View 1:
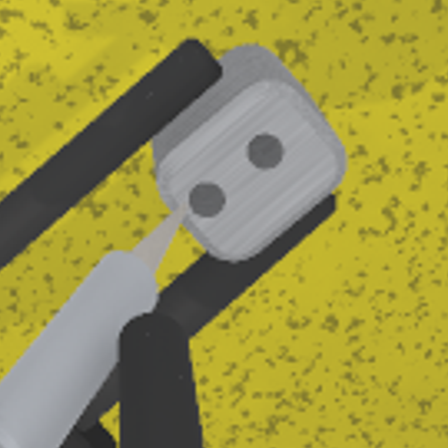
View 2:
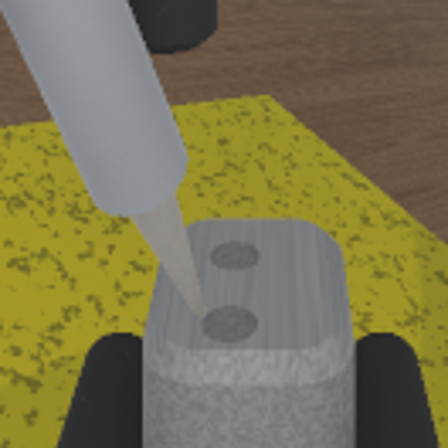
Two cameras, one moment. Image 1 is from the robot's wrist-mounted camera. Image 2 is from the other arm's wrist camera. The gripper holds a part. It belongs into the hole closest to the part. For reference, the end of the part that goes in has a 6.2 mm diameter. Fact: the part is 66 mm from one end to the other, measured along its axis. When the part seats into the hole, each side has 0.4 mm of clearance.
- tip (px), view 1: [185, 205]
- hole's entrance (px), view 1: [207, 199]
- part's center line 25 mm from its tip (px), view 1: [128, 281]
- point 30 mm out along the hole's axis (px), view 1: [228, 287]
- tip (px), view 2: [201, 314]
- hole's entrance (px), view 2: [229, 323]
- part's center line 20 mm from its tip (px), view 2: [153, 204]
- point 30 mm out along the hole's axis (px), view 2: [228, 85]
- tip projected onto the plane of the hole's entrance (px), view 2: [201, 340]
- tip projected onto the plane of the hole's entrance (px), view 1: [183, 197]
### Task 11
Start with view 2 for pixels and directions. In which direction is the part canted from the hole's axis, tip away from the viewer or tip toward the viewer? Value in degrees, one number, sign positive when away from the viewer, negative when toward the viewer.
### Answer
23
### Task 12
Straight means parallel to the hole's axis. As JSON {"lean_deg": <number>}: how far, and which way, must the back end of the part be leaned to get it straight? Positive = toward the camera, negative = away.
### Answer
{"lean_deg": -23}
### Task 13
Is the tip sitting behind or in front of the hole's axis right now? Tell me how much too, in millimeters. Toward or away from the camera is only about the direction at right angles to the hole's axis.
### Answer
2.9 mm in front
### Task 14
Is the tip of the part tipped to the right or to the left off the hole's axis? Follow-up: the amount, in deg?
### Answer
15° right
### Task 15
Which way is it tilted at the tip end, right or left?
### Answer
right
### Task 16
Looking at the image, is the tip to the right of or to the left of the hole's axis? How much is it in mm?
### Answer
3.4 mm left
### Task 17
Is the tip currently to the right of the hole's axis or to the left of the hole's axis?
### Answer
left
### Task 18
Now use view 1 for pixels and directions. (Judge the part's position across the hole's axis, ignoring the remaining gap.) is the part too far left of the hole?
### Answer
yes
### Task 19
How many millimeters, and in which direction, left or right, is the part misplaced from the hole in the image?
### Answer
4.3 mm, left
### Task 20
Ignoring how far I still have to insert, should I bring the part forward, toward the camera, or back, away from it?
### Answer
I should bring it back.
